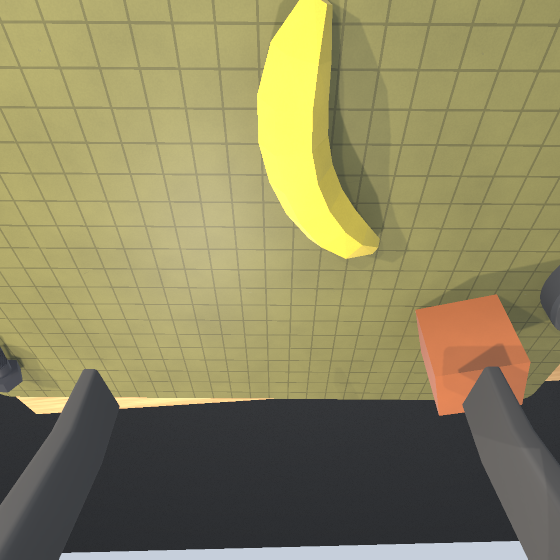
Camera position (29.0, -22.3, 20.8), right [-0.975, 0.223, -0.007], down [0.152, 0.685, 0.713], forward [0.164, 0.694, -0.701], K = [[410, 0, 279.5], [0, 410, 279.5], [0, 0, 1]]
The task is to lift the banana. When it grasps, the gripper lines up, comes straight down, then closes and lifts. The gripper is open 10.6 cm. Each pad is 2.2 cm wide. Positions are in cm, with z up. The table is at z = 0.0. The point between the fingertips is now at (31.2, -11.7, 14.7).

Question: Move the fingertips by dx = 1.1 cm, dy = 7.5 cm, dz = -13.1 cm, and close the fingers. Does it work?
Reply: No.
